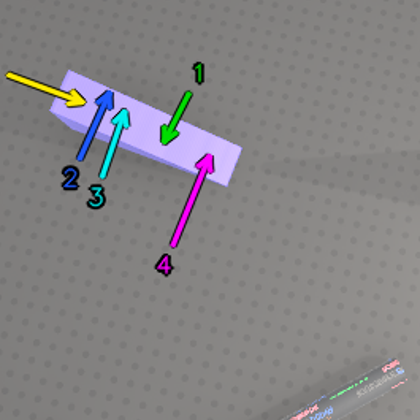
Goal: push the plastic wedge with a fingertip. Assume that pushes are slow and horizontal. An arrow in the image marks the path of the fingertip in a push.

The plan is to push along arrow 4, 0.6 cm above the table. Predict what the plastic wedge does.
It slides, and turns counterclockwise by about 20° (seen from above).
